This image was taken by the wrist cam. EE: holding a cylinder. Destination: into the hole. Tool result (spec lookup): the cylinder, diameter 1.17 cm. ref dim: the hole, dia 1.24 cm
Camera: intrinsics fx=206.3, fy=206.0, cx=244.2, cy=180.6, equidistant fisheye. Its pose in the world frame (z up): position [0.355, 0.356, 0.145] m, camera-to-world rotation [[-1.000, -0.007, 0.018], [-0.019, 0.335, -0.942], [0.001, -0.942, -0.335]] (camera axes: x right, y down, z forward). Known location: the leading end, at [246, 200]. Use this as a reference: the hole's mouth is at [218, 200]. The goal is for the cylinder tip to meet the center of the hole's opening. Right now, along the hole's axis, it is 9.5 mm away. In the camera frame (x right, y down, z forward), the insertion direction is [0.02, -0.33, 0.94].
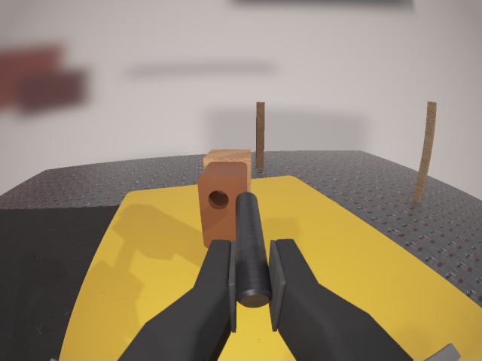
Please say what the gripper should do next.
Swing the cylinder's rear end 5 degrees left and 7 degrees towards the camera, pivoting on its leading end. Shift the cylinder 15.5 mm left and 7.8 mm away from the camera. Then slide it straight in.
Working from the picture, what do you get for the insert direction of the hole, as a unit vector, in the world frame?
[0.00, -1.00, 0.00]
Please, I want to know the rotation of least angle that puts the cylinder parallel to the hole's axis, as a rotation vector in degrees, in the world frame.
[8, 0, -3]
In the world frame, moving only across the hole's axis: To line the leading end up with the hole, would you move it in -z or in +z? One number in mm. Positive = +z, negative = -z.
-4.7
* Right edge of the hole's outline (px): [228, 202]
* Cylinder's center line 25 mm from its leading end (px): [249, 230]
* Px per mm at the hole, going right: 1.7
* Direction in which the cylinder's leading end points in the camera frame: [-0.04, -0.46, 0.88]
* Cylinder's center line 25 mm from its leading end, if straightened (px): [245, 224]
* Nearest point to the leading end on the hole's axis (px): [215, 207]
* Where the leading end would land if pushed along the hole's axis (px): [246, 193]
